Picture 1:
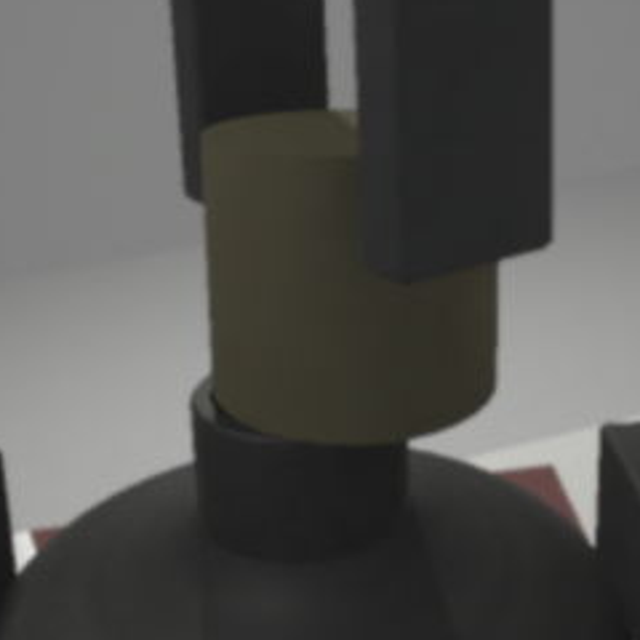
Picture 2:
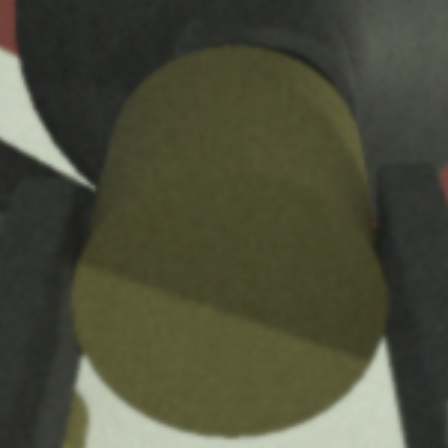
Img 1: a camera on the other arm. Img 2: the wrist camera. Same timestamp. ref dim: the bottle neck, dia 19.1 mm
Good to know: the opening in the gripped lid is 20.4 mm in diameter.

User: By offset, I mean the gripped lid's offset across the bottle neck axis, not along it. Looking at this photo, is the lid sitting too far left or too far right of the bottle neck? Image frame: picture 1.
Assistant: It's sitting too far right.
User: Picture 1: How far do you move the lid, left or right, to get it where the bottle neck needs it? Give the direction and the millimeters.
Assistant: 4.8 mm left
